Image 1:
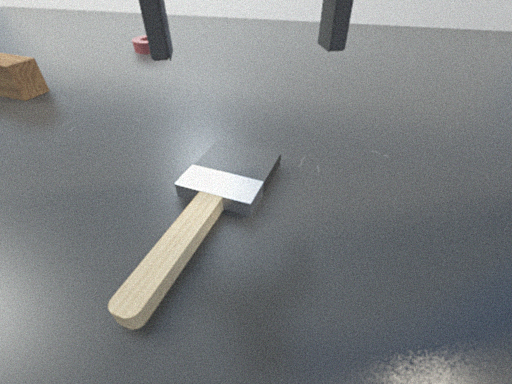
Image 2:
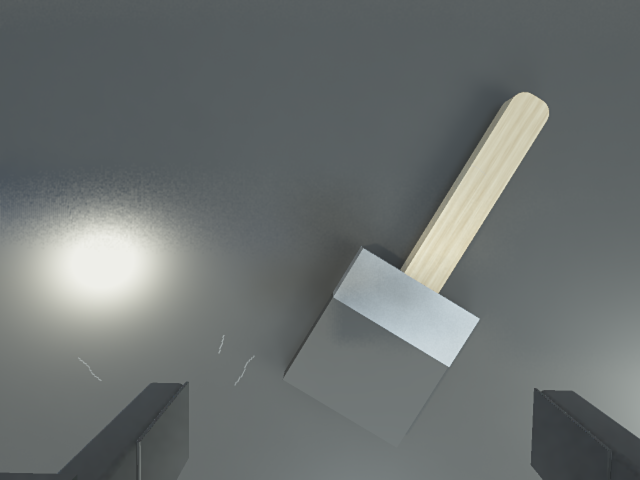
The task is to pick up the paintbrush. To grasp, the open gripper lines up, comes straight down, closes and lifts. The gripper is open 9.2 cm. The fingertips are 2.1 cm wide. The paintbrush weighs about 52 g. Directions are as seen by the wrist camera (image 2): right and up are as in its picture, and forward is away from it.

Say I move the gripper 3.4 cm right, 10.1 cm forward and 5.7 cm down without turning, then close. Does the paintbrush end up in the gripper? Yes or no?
No

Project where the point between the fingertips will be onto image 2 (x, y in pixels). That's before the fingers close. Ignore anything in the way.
(412, 459)

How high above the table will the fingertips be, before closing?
0.2 cm
